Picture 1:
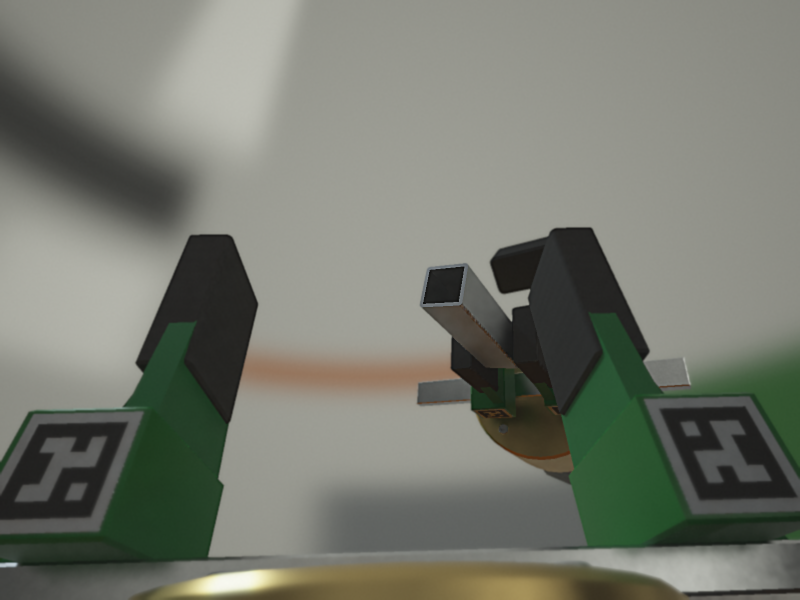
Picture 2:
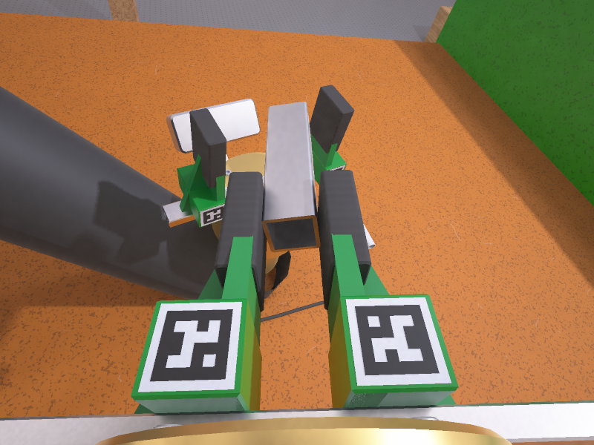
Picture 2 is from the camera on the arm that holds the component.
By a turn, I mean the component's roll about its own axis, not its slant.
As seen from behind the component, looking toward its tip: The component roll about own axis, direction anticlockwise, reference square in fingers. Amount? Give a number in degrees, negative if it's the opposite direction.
8

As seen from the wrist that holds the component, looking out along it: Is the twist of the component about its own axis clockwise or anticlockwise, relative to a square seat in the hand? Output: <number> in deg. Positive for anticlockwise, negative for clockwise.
8
